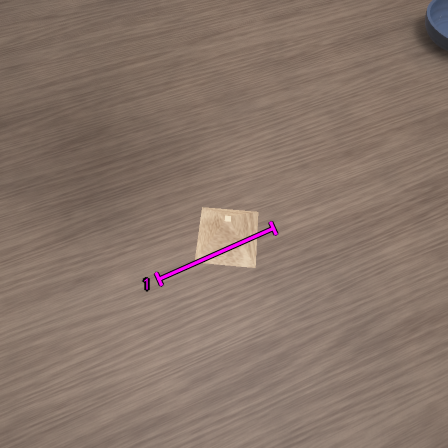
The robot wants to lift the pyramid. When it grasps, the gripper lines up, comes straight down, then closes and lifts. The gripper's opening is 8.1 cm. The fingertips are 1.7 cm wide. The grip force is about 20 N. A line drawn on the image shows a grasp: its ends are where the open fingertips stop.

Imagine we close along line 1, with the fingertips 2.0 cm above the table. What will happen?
It slips out as the fingers close.

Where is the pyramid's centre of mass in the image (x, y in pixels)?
[227, 232]
